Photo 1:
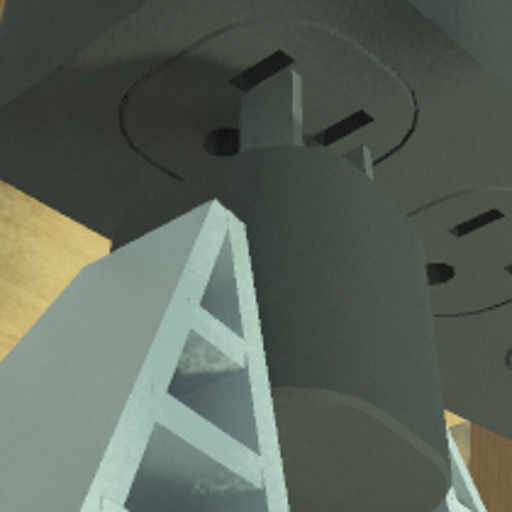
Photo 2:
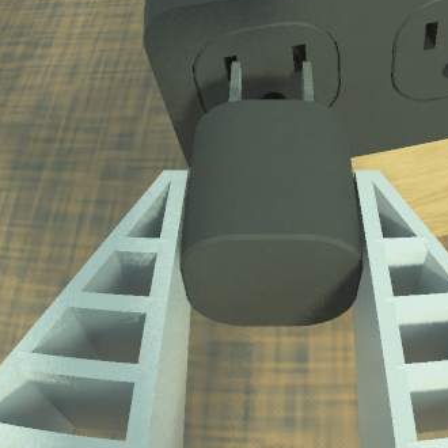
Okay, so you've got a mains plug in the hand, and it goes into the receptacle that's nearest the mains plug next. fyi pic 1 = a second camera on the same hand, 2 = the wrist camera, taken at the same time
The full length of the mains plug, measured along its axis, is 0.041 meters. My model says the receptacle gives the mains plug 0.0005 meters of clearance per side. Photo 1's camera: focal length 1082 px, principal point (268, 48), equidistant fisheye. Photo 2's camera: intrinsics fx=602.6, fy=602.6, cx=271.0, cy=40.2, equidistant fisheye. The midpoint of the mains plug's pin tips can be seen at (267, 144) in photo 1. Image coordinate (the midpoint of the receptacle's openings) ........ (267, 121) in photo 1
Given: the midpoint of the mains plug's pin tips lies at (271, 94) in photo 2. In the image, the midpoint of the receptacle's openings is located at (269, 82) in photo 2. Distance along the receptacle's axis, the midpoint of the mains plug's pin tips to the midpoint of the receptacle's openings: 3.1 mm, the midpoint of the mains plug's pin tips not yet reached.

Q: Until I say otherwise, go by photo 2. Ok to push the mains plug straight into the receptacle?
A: No. Tilt the mains plug's back end 7° to the right and 7° away from the viewer, pivoting on its tip. Twist it 6° anticlockwise, as seen from its back end. Then push it straight in.
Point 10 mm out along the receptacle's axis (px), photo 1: (266, 198)
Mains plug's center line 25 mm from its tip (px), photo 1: (267, 335)
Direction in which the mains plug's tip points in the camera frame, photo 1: [0.00, -0.61, 0.79]
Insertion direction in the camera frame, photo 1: [0.01, -0.74, 0.68]
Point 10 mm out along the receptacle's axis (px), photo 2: (276, 122)
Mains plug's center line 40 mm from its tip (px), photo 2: (271, 281)
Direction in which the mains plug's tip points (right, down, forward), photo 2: [0.00, -0.61, 0.79]
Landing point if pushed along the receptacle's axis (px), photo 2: (269, 82)
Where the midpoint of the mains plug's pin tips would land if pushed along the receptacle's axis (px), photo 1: (267, 121)
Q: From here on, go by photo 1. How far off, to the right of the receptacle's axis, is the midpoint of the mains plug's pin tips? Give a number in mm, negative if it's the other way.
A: 0.0
